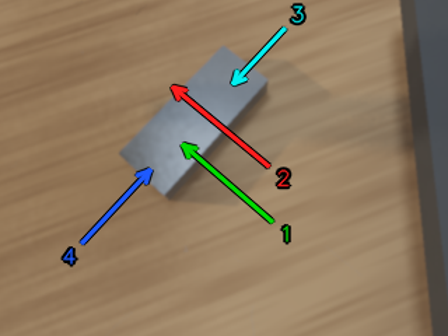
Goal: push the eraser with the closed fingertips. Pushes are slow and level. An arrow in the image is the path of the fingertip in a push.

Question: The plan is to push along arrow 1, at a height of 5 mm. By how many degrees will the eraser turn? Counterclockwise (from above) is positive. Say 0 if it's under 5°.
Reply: -26
